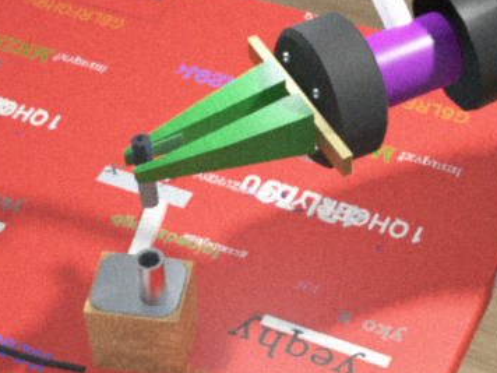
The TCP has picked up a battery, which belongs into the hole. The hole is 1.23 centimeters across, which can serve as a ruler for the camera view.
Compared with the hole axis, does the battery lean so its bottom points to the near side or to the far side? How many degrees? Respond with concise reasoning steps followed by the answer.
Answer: If it were straight, the battery would be seen about 45° from end-on
It's seen about 48° from end-on
Its back end leans 48 - 45 = 3° to the far side, so its bottom points to the near side
=> 3° to the near side
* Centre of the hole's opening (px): (148, 258)
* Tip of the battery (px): (150, 202)
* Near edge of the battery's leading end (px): (150, 209)
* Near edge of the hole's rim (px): (149, 266)
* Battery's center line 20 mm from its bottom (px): (145, 174)
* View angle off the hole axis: 42°
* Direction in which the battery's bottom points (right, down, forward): [0.10, 0.64, 0.77]
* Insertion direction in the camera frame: [0.07, 0.58, 0.81]
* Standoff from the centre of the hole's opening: 42.8 mm
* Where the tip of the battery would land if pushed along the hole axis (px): (156, 255)
